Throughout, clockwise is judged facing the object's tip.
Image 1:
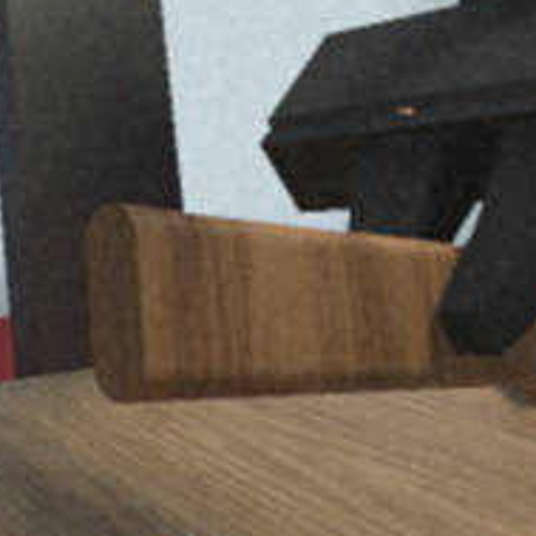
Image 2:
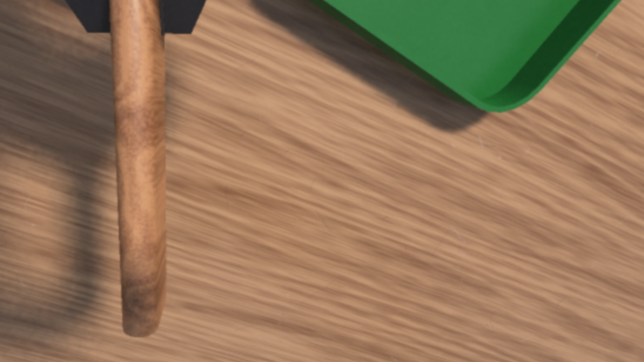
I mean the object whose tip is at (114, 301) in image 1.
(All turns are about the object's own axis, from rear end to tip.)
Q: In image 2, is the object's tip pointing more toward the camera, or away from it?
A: away
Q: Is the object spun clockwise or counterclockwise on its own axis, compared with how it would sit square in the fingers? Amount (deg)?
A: 4 degrees counterclockwise
